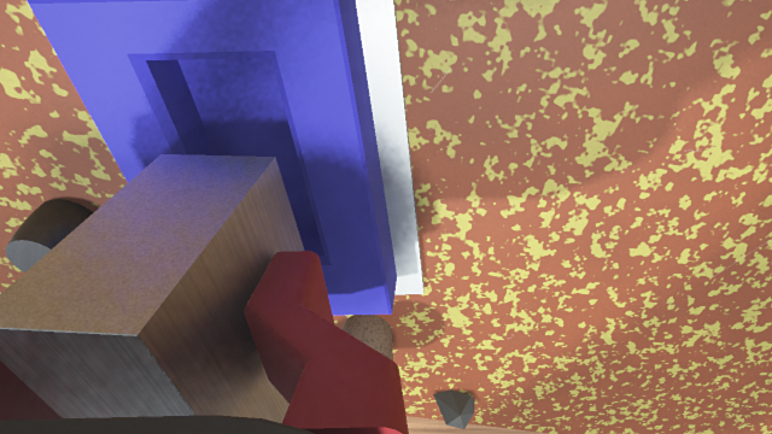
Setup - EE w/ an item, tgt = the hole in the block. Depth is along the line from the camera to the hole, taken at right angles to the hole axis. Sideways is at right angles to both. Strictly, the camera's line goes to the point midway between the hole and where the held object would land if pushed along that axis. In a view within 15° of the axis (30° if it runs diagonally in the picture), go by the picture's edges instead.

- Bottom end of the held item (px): (256, 251)
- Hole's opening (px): (245, 176)
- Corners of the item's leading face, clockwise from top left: (161, 153), (275, 156), (328, 324), (242, 320)
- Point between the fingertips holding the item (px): (223, 294)
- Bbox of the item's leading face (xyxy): [161, 153, 328, 324]
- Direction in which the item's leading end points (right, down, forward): [0.08, -0.65, 0.75]
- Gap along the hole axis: 10 mm
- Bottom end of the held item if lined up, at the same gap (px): (231, 199)
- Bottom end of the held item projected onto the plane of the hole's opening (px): (268, 227)
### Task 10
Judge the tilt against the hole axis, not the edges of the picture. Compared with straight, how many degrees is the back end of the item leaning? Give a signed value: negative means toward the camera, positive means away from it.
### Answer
+4°
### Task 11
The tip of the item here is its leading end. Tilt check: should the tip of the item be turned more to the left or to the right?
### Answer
left
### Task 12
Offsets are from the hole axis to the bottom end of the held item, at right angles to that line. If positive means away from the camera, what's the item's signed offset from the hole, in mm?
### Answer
+12 mm
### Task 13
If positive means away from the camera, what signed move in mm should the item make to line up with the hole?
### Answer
-12 mm
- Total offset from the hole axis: 16 mm
